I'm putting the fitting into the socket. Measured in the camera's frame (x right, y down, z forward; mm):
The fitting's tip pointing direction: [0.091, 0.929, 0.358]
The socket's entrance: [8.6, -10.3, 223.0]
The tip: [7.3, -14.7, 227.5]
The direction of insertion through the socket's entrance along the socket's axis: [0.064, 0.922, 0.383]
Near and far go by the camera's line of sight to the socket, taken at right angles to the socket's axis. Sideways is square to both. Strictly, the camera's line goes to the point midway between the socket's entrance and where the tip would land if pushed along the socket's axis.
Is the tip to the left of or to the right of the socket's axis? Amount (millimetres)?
Left, 1.2 mm

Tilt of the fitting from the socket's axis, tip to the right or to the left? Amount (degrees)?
Right, 1.6°

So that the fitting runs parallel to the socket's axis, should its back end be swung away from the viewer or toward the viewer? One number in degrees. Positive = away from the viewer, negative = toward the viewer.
-1.4

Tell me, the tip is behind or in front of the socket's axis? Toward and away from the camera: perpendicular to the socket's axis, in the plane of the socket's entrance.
Behind
